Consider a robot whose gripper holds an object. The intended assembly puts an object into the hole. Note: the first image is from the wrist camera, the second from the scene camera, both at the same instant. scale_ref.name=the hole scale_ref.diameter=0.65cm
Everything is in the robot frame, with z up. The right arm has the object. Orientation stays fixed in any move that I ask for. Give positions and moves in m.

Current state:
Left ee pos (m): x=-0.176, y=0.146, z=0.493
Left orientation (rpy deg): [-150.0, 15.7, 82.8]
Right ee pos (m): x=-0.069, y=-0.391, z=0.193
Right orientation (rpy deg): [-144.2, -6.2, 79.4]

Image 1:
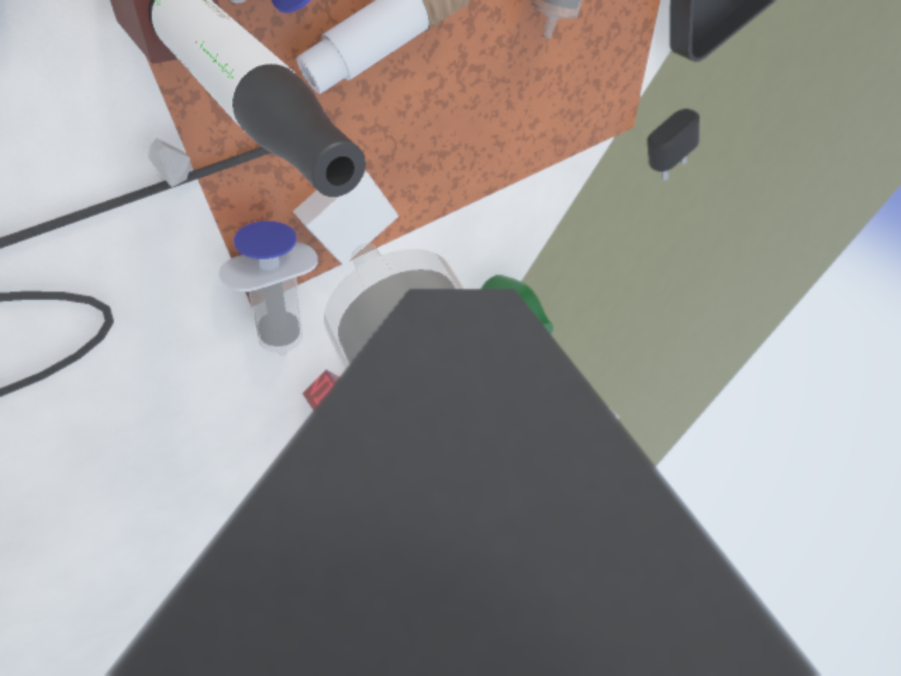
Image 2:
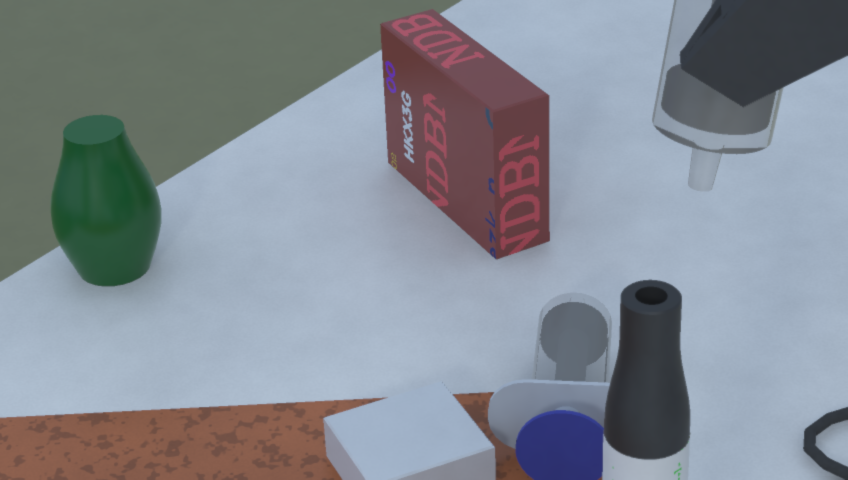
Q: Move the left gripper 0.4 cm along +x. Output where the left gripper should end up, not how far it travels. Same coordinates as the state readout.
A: x=-0.172, y=0.146, z=0.493
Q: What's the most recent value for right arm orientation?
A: [-144.2, -6.2, 79.4]
